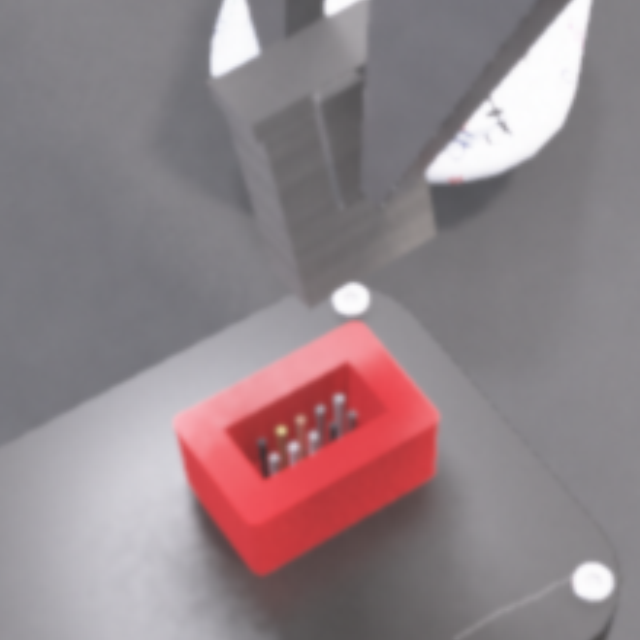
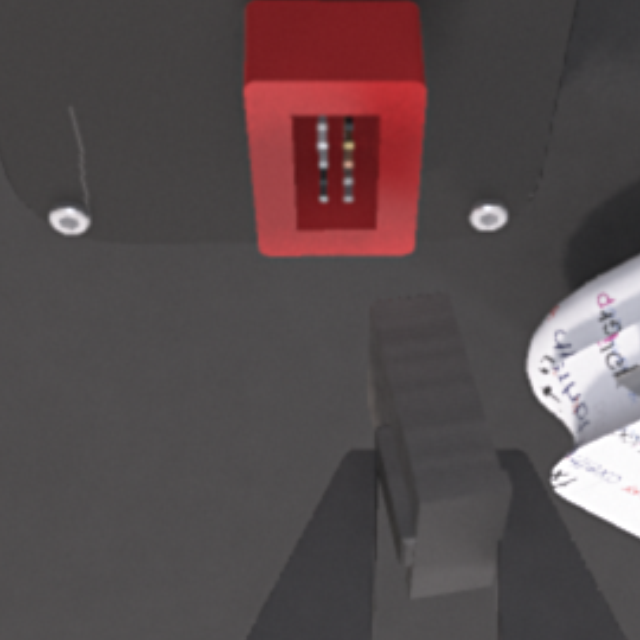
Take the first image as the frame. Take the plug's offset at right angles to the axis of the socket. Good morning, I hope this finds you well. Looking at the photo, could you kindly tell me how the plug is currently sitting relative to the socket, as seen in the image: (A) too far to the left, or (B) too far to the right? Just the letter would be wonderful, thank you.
B
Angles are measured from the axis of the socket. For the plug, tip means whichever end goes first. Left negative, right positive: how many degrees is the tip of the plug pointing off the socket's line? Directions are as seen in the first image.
9°
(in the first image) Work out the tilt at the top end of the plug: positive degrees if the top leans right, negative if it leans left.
-9°
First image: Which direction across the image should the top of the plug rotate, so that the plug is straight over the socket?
Right
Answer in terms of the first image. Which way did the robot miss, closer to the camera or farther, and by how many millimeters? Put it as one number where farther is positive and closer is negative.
+11.1 mm
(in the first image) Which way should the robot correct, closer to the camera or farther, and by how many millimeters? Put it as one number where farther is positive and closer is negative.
-11.1 mm
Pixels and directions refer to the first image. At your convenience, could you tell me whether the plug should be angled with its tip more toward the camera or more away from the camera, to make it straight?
Away
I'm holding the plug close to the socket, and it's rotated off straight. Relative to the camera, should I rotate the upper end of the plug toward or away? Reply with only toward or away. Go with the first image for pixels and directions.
toward
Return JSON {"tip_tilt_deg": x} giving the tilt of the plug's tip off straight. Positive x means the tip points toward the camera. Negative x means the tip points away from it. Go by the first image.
{"tip_tilt_deg": 5}
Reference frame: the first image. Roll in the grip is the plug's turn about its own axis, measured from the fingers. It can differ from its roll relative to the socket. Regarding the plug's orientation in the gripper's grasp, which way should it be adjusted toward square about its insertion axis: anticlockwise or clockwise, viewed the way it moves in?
Anticlockwise
